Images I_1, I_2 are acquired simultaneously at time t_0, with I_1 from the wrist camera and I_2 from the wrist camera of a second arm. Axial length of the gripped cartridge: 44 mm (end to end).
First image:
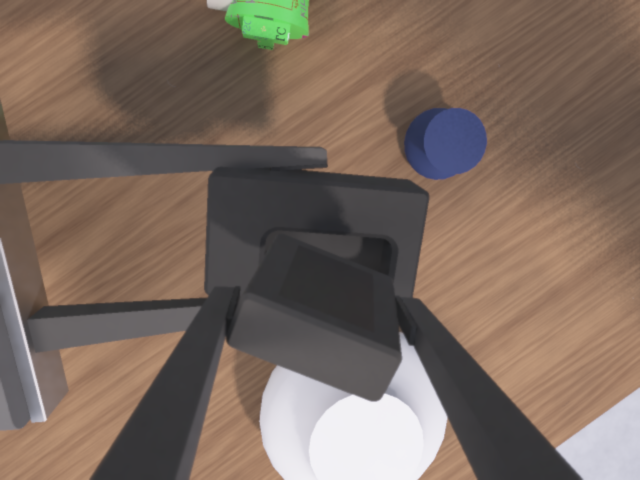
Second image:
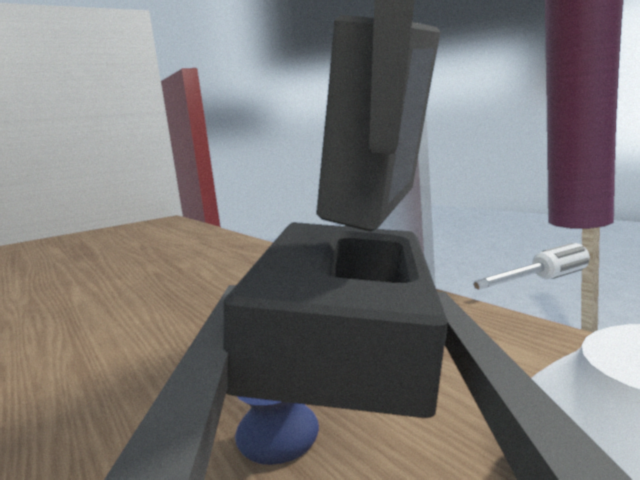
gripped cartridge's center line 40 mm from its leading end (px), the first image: (314, 342)
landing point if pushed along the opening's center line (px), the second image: (364, 253)
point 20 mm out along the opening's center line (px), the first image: (334, 286)

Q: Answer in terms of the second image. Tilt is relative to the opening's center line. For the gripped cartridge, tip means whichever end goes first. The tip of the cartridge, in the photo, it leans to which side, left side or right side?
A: left
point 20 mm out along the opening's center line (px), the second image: (375, 180)
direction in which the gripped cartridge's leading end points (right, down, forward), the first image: [0.10, -0.32, 0.94]

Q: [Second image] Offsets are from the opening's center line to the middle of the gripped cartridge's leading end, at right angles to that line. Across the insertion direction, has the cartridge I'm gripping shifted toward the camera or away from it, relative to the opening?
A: It has shifted toward the camera.

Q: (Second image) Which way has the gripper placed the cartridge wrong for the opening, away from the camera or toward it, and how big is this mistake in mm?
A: Toward the camera, 1.7 mm.
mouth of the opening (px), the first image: (328, 263)
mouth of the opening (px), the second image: (369, 252)

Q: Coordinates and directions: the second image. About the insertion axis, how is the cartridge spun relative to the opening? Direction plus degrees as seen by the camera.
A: CW 15°

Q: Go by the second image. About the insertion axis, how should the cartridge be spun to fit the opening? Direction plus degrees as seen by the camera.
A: CCW 15°
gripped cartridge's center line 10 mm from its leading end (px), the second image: (374, 166)
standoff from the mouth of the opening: 14.2 mm
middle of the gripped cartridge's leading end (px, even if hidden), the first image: (328, 274)
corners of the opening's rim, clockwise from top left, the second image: (339, 231), (402, 236), (412, 282), (324, 274)
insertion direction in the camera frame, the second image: [-0.06, 0.97, 0.23]
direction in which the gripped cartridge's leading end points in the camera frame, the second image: [-0.09, 0.91, 0.40]

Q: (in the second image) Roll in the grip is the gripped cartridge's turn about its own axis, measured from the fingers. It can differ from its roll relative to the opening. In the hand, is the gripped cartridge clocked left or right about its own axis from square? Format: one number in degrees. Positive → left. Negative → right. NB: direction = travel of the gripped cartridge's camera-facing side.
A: 16

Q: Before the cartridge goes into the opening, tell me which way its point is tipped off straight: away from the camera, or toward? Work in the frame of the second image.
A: Away

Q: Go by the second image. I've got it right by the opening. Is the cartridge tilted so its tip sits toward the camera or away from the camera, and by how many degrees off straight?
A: Tip away from the camera, 10°
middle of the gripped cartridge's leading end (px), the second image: (369, 202)
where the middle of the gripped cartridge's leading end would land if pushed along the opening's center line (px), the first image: (324, 259)

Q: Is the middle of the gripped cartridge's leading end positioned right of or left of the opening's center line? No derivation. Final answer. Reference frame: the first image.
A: left
